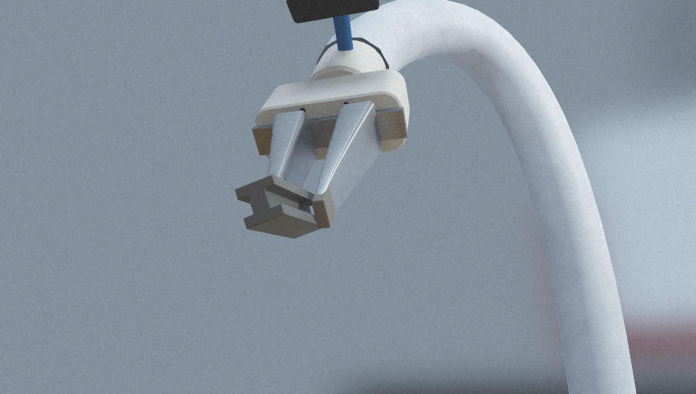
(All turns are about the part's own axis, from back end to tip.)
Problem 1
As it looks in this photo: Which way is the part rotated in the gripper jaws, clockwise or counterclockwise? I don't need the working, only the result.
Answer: Counterclockwise

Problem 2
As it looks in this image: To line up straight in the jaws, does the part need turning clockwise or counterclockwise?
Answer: Clockwise

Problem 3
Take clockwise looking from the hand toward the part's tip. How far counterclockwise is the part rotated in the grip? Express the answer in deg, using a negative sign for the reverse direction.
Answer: -15

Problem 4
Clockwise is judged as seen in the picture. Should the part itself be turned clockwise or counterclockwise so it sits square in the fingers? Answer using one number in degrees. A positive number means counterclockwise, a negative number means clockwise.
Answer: -15
